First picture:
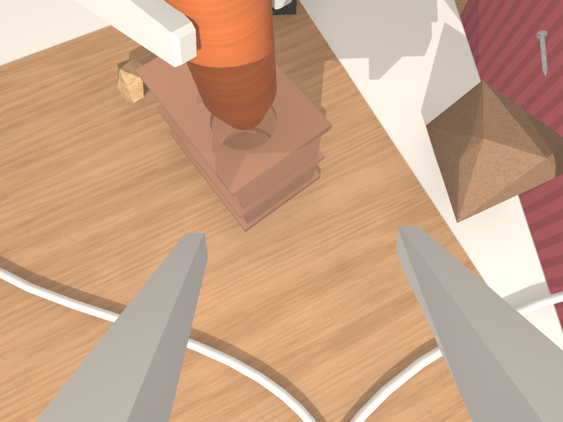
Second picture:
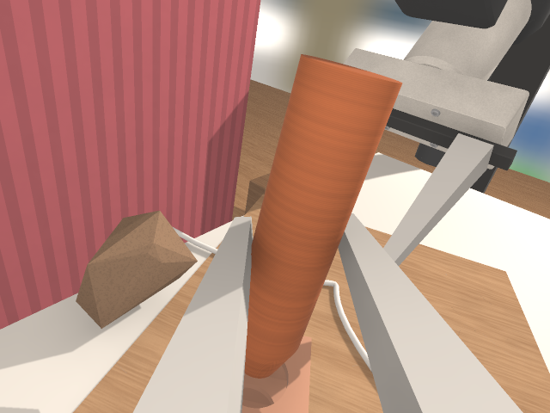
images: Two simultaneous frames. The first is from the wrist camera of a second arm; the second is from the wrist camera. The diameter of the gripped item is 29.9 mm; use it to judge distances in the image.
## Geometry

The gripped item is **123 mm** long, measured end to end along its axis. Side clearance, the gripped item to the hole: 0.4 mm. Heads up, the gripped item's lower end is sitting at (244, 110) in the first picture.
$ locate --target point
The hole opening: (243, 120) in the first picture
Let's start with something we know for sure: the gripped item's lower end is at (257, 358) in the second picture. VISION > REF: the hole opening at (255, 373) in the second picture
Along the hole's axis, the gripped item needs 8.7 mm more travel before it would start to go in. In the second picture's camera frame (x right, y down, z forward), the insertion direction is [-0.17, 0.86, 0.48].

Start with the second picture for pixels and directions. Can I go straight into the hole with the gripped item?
No. Swing the gripped item's top 4° to the left and 3° toward the viewer, pivoting on its bottom. Move the gripped item 0.6 mm to the right and 1.0 mm toward the viewer. Then guide it straight in.
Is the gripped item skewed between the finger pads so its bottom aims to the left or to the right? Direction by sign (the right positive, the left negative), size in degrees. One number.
-16
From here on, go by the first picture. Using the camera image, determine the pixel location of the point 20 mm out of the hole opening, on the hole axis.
(238, 93)
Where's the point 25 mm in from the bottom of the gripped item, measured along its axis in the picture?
(236, 77)
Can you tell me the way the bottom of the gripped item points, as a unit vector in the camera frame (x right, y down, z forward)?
[0.02, 0.24, 0.97]
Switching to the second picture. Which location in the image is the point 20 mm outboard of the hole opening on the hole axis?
(261, 344)
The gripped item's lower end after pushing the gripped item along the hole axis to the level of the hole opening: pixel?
(254, 371)
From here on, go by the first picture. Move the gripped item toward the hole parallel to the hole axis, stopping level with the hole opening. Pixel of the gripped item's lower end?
(245, 121)
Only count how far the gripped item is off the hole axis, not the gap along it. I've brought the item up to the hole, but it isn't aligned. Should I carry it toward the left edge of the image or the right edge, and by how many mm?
The left edge, 1.0 mm
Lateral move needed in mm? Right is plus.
-1.0 mm
